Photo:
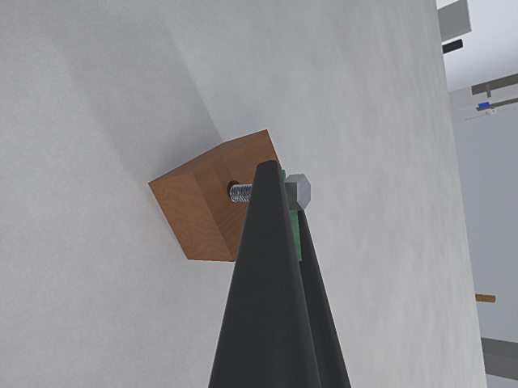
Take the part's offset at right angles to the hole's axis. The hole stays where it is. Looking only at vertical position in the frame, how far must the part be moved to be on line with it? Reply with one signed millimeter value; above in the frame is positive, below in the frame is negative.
+0.9 mm

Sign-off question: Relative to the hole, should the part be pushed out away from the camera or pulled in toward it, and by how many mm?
Out away from the camera, 0.9 mm

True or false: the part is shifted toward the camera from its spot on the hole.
True

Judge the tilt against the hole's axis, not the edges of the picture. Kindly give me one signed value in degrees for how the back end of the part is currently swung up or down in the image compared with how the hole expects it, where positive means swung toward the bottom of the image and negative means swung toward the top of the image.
+6°

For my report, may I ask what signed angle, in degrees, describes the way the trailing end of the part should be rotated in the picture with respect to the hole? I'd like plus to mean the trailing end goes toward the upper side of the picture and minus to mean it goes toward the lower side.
+6°

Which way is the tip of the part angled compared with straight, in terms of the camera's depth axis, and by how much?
Toward the camera, 8°

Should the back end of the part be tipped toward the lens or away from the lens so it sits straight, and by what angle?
Toward the lens, 8°

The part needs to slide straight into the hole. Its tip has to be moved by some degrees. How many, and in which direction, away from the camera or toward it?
8 degrees, away from the camera.
